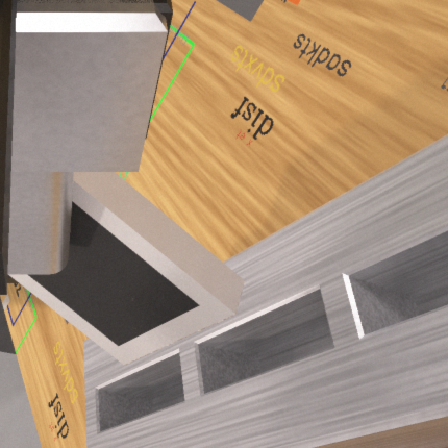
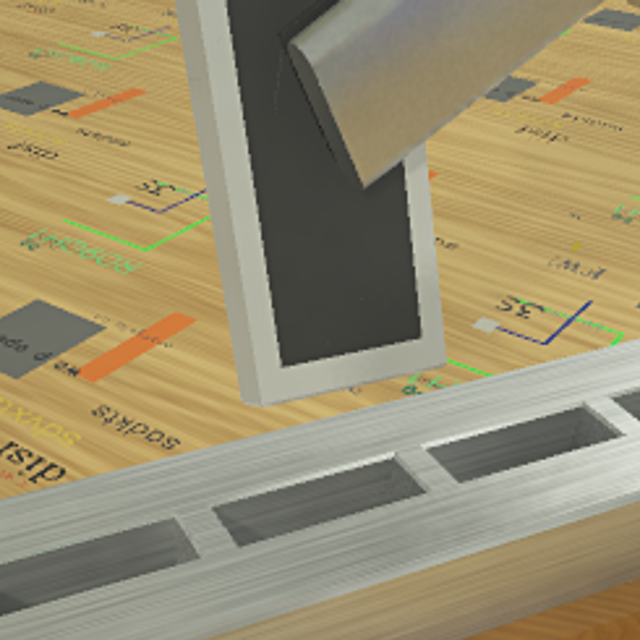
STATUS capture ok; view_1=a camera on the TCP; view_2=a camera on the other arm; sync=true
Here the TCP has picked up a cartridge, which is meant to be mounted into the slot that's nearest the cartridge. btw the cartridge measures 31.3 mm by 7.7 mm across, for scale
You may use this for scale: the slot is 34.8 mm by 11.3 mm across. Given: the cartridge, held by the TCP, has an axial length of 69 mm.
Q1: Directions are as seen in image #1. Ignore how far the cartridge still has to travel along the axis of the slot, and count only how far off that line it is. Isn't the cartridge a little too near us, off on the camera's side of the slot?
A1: Yes
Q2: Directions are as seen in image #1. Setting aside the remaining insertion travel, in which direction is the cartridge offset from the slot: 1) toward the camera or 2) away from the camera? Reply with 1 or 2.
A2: 1
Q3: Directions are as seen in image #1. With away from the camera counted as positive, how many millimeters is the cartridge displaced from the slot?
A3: -3 mm
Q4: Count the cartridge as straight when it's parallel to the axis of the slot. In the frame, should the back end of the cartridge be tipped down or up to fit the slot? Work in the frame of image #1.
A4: down
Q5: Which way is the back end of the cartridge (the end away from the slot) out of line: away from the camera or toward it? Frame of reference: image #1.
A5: Away from the camera
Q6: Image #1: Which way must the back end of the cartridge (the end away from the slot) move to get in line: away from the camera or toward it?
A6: Toward it
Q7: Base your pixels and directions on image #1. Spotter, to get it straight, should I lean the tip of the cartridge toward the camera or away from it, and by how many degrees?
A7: Away from the camera, 12°
